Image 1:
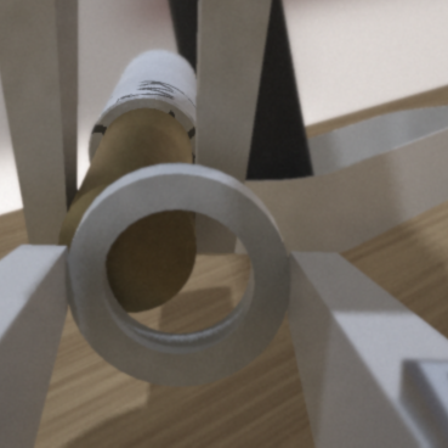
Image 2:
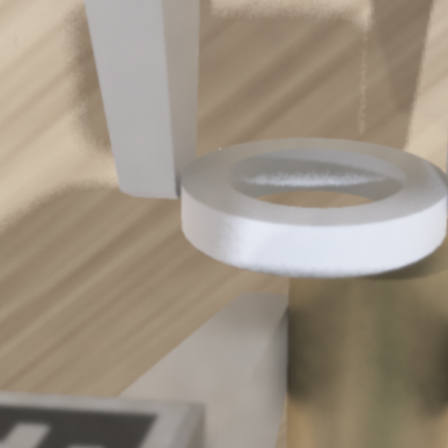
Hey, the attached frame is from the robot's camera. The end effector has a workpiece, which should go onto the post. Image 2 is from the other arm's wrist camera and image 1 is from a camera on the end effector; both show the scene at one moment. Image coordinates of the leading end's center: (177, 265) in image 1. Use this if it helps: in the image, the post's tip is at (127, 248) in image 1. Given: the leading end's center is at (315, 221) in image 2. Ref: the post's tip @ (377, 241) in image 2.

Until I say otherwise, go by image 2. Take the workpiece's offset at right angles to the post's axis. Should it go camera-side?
Yes.
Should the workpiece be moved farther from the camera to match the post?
No
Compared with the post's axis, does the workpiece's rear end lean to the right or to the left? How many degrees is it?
0°
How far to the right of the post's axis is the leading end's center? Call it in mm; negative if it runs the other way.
-7.3
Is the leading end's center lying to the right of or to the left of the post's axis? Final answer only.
Left
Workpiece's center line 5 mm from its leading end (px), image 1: (177, 280)
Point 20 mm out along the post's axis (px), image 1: (114, 312)
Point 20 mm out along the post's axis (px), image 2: (385, 71)
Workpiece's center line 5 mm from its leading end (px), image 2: (316, 181)
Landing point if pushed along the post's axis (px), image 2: (314, 231)
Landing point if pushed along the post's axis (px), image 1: (177, 262)
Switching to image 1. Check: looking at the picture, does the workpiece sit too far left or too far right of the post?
Too far right
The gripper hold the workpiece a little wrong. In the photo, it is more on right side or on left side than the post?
Right side
